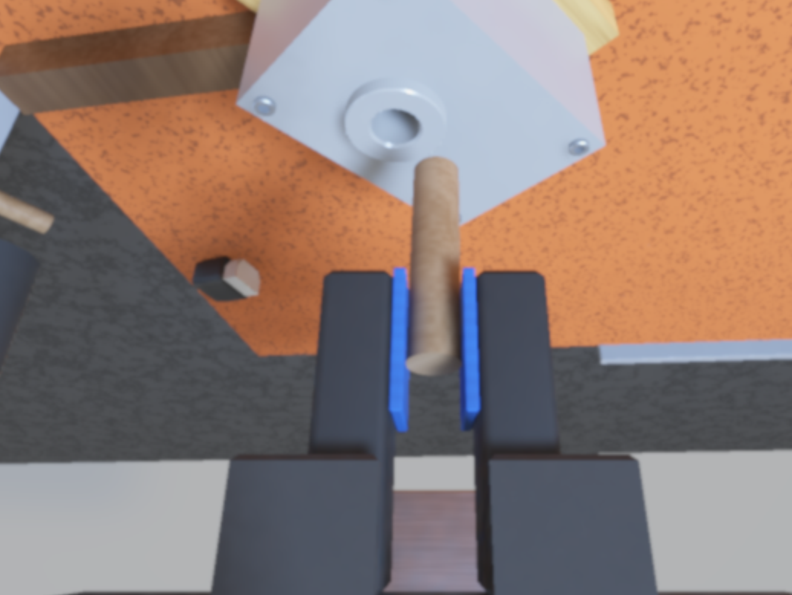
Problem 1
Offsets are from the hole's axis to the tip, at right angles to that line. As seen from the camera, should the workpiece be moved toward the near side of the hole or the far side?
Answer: far

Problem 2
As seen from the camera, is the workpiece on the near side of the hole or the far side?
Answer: near

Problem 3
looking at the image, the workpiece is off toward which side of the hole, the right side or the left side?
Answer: the right side

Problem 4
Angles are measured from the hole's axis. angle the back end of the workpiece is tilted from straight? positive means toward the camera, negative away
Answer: +3°

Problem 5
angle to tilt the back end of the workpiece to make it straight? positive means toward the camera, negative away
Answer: -3°
